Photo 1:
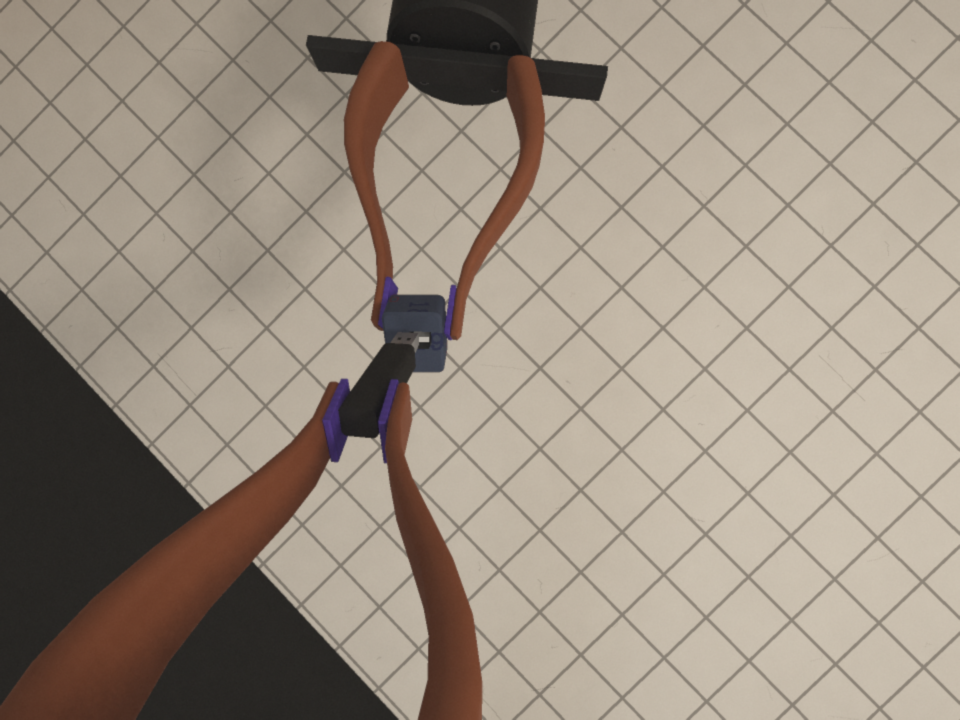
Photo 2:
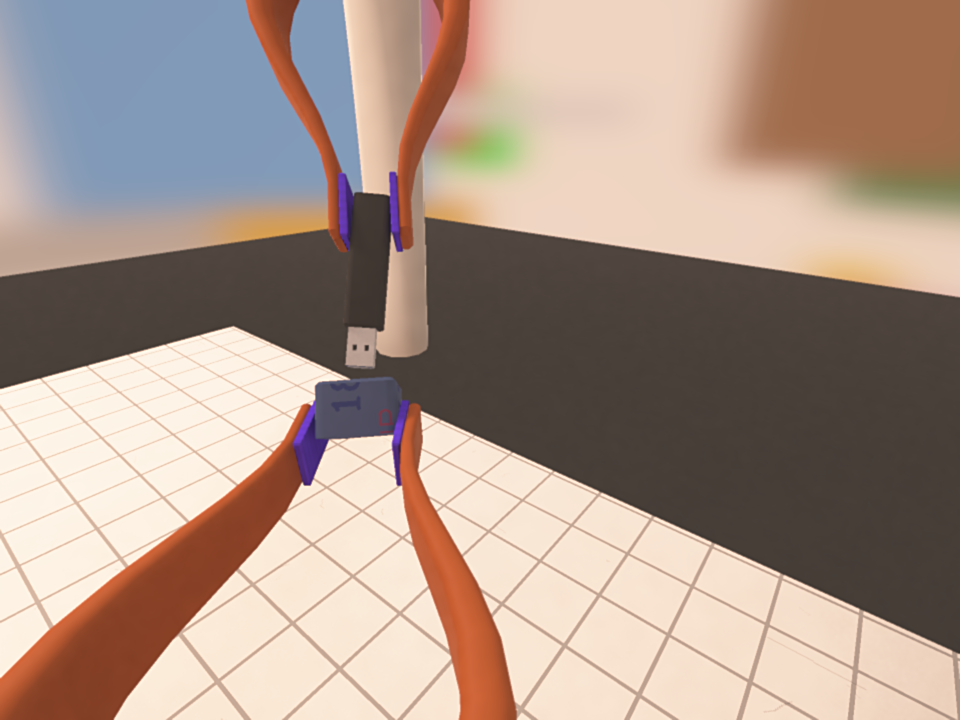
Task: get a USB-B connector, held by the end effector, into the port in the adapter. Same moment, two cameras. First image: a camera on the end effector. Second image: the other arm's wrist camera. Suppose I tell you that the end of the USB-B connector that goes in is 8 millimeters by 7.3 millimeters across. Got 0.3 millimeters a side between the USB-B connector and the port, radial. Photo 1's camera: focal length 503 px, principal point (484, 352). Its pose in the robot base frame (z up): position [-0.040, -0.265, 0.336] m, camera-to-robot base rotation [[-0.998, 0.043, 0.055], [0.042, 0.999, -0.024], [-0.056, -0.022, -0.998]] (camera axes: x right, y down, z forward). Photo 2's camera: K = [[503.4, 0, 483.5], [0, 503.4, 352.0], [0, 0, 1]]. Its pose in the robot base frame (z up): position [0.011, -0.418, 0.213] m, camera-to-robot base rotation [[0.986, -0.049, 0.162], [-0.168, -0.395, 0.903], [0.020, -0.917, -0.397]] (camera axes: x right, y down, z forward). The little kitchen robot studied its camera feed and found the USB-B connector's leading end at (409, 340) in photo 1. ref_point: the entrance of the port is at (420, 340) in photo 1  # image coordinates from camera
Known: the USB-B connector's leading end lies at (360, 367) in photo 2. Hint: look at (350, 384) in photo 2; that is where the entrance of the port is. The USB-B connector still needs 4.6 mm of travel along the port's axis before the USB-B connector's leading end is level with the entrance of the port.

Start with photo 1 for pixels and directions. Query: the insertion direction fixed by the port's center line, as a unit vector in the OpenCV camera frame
[0.02, -0.54, 0.84]
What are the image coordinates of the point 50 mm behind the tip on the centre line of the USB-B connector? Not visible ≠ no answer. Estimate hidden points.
(362, 416)
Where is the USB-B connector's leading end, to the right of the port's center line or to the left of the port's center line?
left
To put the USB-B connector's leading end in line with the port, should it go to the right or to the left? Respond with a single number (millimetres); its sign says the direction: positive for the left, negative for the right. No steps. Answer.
-4.2
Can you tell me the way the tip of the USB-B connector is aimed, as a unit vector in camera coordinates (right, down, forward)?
[0.14, -0.46, 0.87]
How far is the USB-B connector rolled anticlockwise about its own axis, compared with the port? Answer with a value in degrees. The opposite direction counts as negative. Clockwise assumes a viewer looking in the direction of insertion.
0
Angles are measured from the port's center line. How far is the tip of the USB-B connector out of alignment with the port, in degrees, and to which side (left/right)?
8 degrees, right
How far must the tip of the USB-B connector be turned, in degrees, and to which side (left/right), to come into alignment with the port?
8 degrees, left
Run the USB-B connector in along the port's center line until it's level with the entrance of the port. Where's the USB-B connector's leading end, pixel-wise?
(410, 334)
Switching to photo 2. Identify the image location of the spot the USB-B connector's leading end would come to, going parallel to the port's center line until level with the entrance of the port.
(361, 382)
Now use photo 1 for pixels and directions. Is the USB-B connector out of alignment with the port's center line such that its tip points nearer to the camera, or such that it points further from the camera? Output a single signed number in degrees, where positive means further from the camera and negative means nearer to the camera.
3
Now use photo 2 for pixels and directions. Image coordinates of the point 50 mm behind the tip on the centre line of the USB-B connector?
(373, 209)
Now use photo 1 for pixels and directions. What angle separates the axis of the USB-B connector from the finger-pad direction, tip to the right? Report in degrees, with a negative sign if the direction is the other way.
7
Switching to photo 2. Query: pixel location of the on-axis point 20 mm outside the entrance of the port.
(348, 321)
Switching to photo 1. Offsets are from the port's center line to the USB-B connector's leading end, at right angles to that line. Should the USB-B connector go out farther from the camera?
Yes
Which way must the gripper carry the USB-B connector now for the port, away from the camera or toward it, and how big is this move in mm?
Away from the camera, 1.4 mm.
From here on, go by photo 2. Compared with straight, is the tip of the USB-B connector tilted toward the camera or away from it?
The tip is tilted 6° away from the camera.
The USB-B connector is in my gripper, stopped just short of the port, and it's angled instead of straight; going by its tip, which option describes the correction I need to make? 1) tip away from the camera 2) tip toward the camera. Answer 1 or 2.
2
